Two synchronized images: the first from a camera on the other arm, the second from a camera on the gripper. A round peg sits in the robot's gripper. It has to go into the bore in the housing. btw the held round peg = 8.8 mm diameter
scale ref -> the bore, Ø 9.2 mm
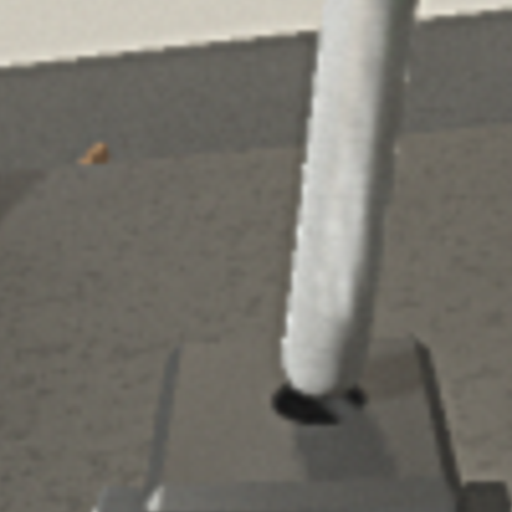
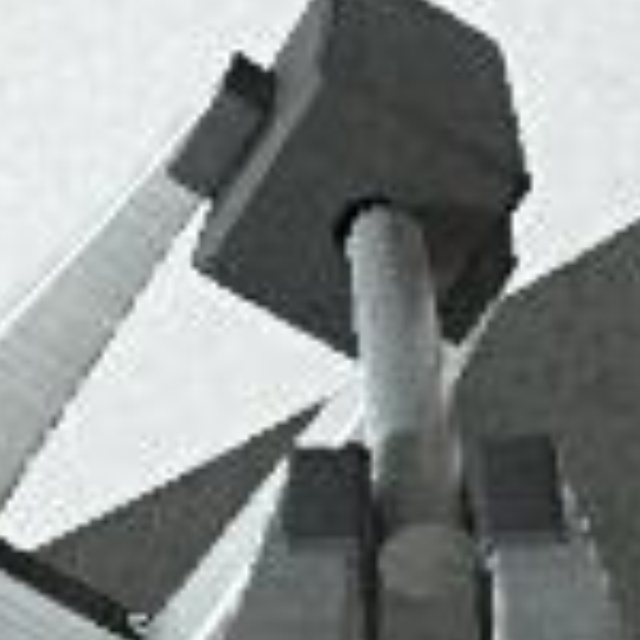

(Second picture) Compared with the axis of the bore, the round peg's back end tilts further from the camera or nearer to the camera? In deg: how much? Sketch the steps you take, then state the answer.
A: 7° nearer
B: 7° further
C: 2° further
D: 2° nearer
If it were straight, the round peg would be seen about 22° from end-on
It's seen about 29° from end-on
Its back end leans 29 - 22 = 7° further from the camera, so its tip points nearer to the camera
Answer: B
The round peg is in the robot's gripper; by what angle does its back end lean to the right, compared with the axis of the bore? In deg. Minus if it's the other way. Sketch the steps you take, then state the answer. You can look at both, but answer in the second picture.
Tip at (384, 226)
50 mm back along its center line: (418, 481)
If it were straight, that would be at (376, 430)
The difference has a component of 44.9 px to the right
At about 11.0 px/mm, that's 44.9 / 11.0 = 4.1 mm
Its back end leans asin(4.1 / 50) = 5° that way, so its tip points to the left
Answer: +5
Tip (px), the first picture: (320, 390)
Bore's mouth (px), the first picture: (319, 400)
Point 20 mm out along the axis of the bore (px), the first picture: (315, 226)
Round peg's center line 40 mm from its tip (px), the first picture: (368, 32)
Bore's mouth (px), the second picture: (375, 234)
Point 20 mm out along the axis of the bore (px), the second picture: (372, 304)
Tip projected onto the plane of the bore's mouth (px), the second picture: (384, 225)
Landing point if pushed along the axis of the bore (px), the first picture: (320, 392)
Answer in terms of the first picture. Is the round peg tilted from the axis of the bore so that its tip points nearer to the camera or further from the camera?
Further
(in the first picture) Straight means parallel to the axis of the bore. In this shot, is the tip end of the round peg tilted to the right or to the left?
It's tilted to the left.
